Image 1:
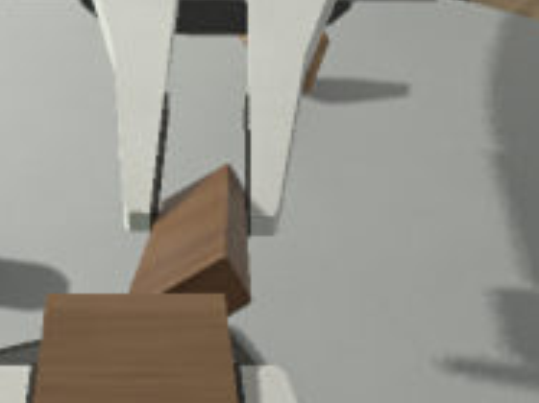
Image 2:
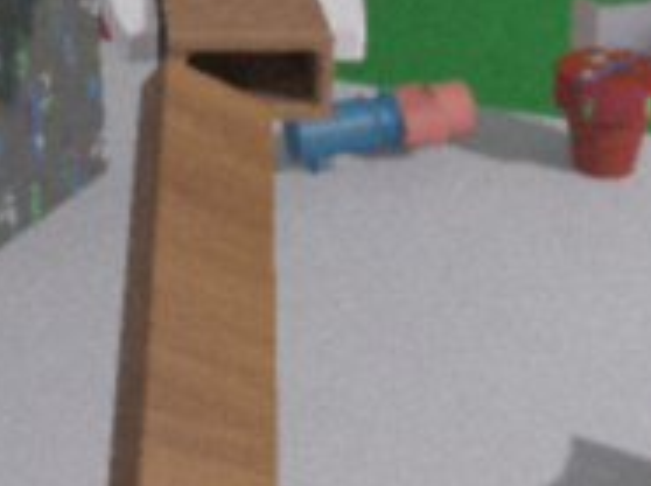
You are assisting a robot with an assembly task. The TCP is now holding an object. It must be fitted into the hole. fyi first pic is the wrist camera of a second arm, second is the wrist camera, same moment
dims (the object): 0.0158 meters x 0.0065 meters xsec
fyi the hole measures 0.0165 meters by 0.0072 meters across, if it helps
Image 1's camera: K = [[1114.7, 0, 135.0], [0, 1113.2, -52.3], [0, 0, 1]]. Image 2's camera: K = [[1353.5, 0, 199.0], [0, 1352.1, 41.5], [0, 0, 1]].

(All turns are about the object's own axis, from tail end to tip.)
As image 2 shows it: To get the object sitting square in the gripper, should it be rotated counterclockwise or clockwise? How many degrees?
Counterclockwise, 31.6°

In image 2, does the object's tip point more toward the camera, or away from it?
Away
